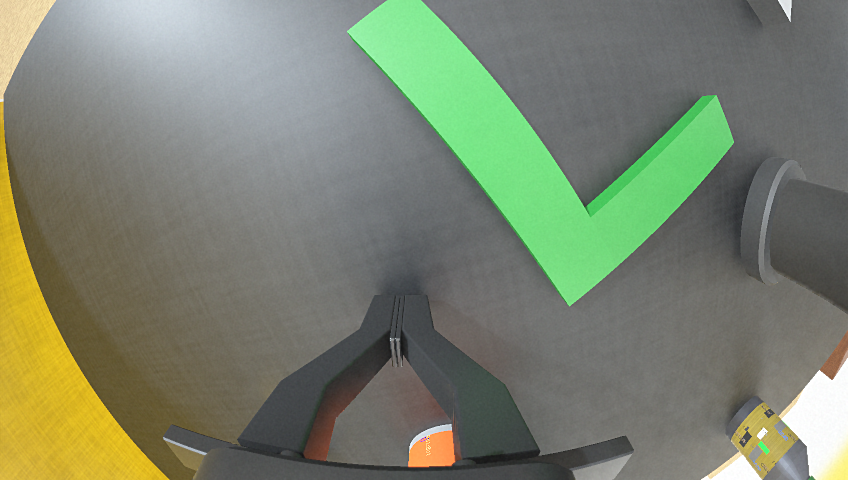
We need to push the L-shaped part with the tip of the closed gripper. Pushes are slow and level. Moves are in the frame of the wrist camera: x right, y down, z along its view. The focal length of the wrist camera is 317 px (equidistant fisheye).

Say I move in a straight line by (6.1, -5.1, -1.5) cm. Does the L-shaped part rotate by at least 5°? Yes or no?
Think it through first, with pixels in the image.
The push goes from (401, 308) to (551, 185).
In the image, it goes mostly right.
The center of mass is at (584, 159).
The push's line passes through the center of mass.
Pushing right, through the center of mass, slides it with almost no turn.
Answer: No
